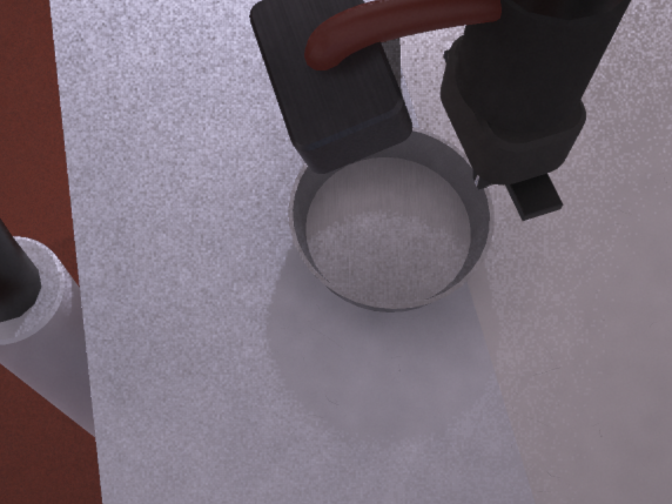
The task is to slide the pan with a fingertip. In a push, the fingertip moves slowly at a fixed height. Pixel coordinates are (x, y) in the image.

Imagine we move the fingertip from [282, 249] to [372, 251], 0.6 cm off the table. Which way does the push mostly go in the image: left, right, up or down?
right

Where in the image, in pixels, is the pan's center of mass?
[388, 217]

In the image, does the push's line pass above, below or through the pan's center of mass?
Below it

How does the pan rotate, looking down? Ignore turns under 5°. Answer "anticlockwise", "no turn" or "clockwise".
anticlockwise
